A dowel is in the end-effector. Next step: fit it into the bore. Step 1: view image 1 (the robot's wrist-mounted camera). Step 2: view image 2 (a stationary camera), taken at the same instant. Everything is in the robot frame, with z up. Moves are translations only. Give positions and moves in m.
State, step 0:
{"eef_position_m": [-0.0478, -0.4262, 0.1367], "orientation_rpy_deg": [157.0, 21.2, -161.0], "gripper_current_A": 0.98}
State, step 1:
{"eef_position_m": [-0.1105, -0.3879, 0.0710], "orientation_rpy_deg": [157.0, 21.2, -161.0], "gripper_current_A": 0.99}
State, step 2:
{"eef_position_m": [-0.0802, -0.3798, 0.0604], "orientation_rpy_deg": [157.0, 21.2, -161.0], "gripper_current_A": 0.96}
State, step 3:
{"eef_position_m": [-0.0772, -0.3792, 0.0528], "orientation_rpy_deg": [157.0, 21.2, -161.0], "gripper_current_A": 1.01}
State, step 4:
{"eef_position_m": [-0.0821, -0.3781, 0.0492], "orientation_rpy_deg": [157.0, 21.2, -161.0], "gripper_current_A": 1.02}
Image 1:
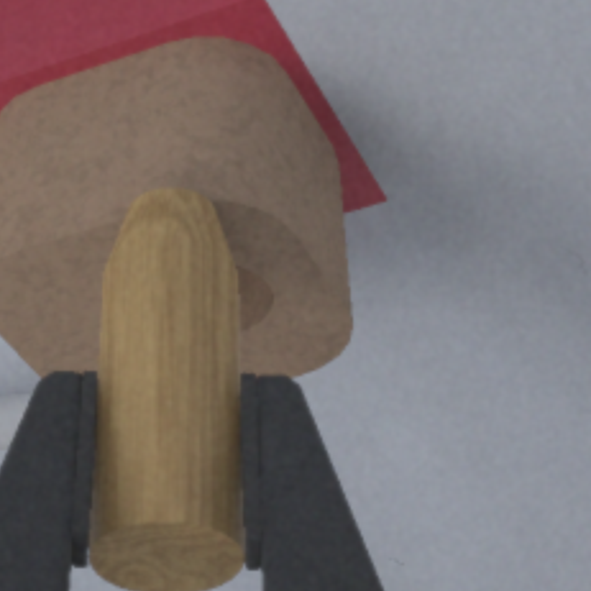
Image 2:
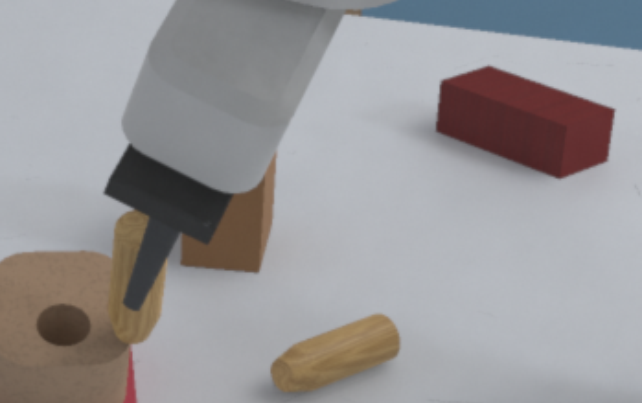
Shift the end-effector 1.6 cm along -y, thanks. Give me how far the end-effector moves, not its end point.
[0.0000, -0.0160, 0.0000]
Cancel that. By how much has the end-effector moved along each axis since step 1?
[0.0284, 0.0098, -0.0218]
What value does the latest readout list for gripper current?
1.02 A
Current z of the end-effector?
0.0492 m
